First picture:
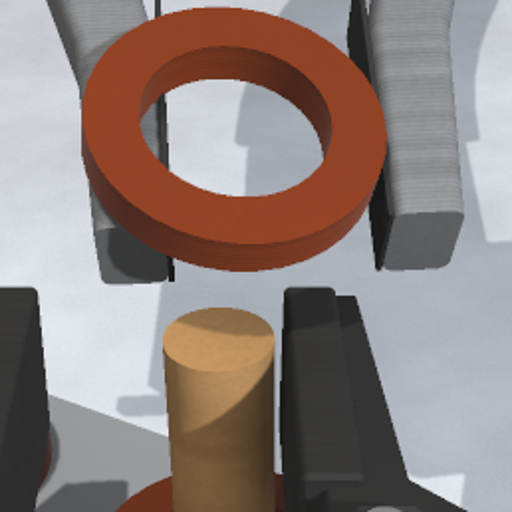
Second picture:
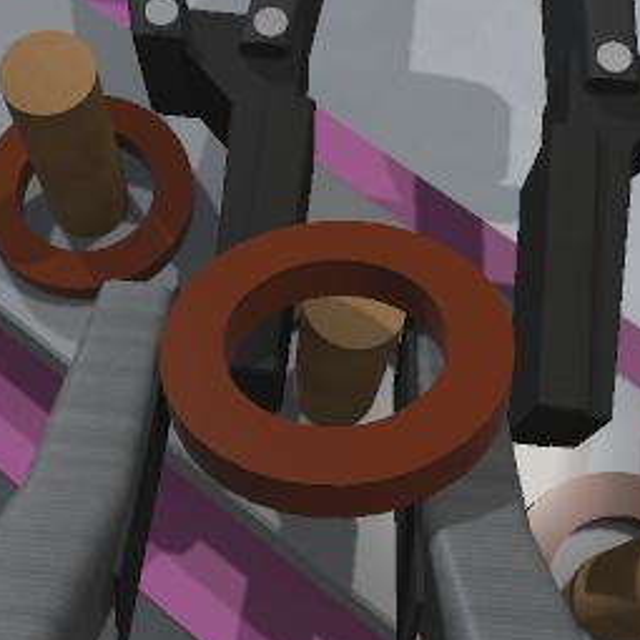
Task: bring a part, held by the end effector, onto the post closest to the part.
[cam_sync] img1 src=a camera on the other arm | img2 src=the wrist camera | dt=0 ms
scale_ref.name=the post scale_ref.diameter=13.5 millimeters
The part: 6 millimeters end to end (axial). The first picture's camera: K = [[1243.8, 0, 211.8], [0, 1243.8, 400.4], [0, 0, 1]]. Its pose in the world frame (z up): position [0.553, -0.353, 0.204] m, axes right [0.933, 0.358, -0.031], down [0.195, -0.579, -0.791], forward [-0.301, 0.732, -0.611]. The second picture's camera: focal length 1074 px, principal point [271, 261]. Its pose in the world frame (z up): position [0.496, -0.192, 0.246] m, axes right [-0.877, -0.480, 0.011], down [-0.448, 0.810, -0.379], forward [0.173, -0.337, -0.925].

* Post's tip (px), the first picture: [218, 338]
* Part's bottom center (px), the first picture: [229, 150]
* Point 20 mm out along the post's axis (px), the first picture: [213, 188]
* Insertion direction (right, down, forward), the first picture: [0.03, 0.79, 0.61]
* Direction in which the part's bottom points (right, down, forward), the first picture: [-0.12, 0.48, 0.87]
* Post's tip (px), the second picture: [356, 297]
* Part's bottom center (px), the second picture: [336, 373]
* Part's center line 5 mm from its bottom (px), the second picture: [334, 341]
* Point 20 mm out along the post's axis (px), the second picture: [372, 233]
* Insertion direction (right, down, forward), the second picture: [-0.01, 0.38, 0.93]
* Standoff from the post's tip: 17.0 mm
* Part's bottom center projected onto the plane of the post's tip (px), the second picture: [326, 413]
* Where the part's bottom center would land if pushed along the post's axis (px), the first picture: [232, 270]
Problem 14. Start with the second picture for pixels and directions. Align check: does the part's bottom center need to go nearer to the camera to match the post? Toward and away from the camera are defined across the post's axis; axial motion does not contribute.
No
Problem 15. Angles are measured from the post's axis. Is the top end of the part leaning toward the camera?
No
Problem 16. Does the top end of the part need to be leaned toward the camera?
Yes
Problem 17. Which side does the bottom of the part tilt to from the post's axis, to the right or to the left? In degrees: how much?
Right, 11 degrees
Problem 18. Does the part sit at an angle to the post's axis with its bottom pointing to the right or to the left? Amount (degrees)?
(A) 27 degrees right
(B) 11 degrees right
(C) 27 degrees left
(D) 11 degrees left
B
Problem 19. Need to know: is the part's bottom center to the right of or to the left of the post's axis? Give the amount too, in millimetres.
Left, 0.2 mm
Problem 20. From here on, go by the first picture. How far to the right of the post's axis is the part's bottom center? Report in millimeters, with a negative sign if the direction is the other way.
2.1
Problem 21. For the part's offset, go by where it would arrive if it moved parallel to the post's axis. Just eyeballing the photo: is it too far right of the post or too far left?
It's too far right.
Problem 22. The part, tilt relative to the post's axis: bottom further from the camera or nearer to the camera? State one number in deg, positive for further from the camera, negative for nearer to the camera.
24
